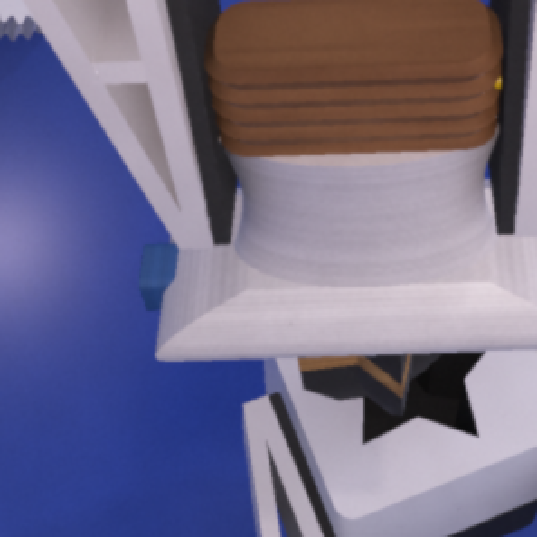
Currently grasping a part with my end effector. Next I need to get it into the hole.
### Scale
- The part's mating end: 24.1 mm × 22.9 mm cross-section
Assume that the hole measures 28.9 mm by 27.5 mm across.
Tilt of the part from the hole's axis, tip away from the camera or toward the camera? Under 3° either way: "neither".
neither
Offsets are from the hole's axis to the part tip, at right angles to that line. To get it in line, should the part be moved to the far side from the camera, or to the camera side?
To the far side from the camera, 3.5 mm.
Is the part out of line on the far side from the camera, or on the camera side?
On the camera side, 3.5 mm.
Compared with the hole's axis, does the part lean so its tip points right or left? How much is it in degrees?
4° right
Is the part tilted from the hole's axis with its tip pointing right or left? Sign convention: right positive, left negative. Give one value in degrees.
4
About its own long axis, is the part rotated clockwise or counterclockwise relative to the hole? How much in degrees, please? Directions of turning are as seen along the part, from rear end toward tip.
22° clockwise
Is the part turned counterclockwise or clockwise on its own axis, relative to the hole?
clockwise
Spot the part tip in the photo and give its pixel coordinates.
(375, 374)
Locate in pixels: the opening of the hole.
(412, 367)
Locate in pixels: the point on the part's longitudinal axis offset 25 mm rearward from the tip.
(369, 286)
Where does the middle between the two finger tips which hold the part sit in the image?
(363, 188)
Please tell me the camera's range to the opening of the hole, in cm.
18.3 cm
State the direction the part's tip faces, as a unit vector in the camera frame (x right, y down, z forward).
[0.03, 0.66, 0.75]
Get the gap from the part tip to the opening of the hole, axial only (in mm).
2.7
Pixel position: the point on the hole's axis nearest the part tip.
(413, 359)
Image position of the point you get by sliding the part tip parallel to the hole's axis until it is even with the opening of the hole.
(375, 382)
